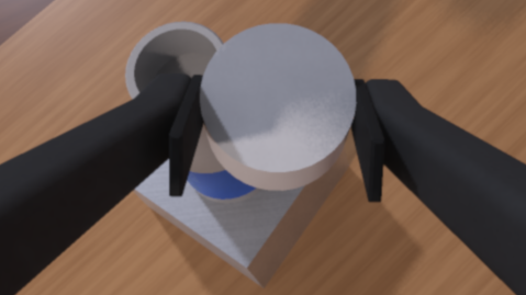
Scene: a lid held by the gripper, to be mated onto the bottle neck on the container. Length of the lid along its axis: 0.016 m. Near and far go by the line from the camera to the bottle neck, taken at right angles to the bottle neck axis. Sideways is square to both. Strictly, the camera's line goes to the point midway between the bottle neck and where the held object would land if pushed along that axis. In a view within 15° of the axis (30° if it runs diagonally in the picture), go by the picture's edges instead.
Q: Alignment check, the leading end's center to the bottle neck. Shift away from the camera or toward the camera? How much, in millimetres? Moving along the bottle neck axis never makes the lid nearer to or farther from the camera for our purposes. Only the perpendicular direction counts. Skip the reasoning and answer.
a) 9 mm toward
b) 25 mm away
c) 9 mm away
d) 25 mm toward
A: b
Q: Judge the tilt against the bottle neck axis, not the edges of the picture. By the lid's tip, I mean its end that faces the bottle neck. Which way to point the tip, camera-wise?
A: Toward the camera.
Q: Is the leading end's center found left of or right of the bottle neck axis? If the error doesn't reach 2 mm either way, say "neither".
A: right
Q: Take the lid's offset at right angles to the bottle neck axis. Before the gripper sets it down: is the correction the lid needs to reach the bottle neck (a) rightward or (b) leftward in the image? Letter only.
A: b
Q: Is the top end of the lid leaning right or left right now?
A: Right
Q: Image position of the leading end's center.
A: [277, 120]
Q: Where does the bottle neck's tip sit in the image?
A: [176, 68]
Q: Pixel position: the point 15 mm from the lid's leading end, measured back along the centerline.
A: [278, 97]
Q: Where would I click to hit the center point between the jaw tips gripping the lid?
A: [277, 102]
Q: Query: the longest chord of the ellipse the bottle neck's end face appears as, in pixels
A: 103 px
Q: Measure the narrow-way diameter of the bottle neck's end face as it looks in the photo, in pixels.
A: 90 px
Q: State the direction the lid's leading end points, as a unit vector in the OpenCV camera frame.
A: [0.00, 0.32, 0.95]
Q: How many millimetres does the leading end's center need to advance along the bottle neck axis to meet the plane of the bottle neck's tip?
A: 9 mm
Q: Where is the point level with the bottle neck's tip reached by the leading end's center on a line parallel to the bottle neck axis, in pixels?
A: [283, 136]
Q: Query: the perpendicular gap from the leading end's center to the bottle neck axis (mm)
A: 28 mm
